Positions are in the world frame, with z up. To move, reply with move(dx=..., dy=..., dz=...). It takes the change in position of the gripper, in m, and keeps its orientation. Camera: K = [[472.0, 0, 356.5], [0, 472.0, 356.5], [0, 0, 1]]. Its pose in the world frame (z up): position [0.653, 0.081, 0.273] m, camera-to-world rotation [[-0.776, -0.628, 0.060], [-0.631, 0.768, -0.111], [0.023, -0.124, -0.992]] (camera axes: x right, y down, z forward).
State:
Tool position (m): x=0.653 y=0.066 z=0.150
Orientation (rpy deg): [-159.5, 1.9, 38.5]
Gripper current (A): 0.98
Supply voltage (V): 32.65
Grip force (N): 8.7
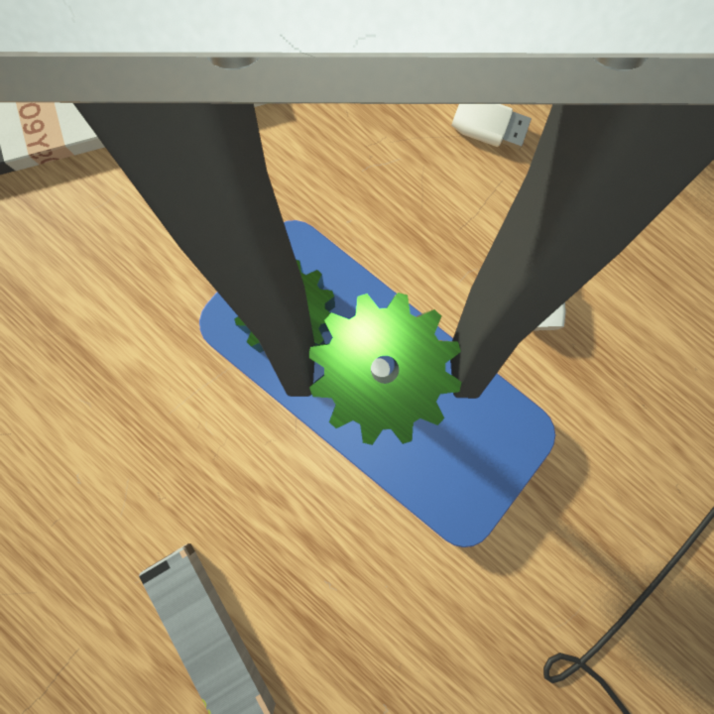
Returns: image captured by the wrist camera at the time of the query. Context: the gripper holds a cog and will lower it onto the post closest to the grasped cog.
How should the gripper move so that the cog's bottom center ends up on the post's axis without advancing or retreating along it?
move(dx=0.000, dy=0.001, dz=0.000)
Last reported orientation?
[-159.5, 1.9, 38.5]
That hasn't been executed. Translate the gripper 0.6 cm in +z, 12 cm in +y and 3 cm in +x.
move(dx=0.030, dy=0.120, dz=0.006)
